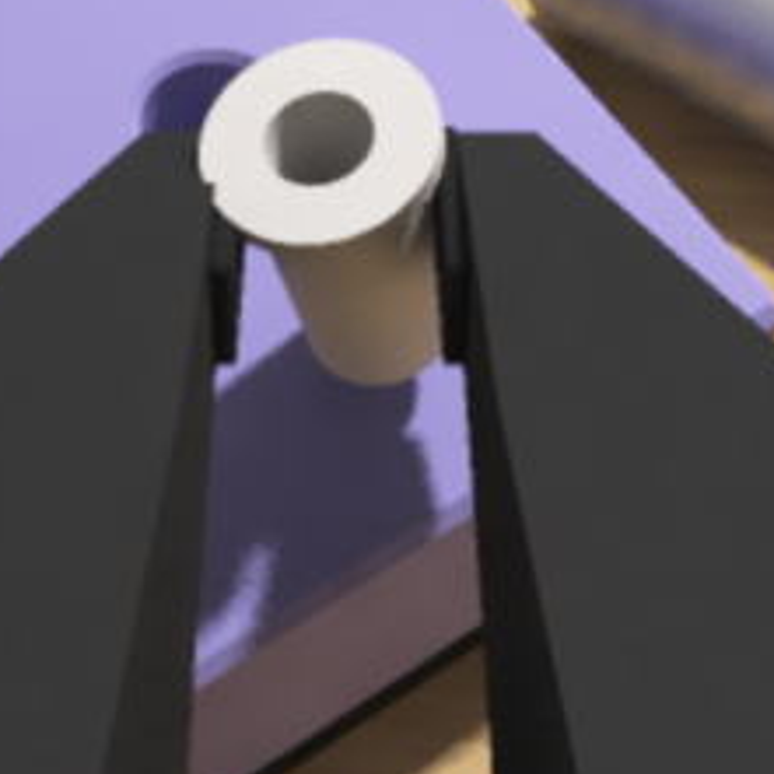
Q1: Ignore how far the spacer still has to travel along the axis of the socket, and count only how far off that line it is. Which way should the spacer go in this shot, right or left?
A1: It should go left.
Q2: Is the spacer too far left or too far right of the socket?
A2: right
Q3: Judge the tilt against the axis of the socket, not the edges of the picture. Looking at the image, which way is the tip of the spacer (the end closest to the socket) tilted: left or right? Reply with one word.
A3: right
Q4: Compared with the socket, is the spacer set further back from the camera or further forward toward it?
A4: Further forward
